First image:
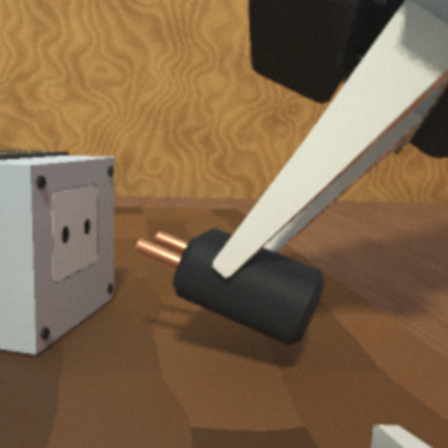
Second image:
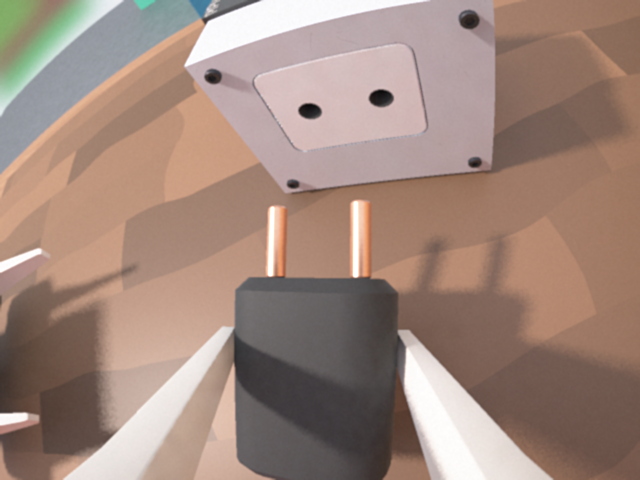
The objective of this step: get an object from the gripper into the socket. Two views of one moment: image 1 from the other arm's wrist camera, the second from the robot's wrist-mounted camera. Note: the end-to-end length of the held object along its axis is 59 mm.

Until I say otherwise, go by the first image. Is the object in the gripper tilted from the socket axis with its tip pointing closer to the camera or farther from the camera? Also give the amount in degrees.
0.6 deg closer
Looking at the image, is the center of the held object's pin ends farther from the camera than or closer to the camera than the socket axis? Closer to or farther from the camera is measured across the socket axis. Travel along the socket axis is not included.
Closer
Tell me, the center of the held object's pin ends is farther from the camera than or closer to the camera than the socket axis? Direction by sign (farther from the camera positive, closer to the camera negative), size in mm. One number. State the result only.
-4.8
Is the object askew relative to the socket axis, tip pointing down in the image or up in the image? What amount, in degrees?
17.5 deg up
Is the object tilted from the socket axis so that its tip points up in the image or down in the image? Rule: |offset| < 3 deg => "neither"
Up
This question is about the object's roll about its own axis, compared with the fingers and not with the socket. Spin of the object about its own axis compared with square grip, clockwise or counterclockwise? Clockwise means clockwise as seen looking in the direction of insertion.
Counterclockwise
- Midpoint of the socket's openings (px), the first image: [76, 230]
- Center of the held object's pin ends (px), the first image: [147, 240]
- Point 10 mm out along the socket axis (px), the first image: [102, 232]
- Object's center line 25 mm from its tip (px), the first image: [214, 268]
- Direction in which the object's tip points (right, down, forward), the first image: [-0.89, -0.39, 0.25]
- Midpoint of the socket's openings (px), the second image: [344, 104]
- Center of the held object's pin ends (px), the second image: [317, 204]
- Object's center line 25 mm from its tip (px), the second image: [315, 322]
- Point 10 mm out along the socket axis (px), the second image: [343, 133]
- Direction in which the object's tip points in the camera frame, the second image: [0.02, -0.99, 0.13]
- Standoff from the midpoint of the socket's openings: 28.9 mm
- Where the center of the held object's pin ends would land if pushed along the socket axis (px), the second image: [326, 109]
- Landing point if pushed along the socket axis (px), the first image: [71, 234]
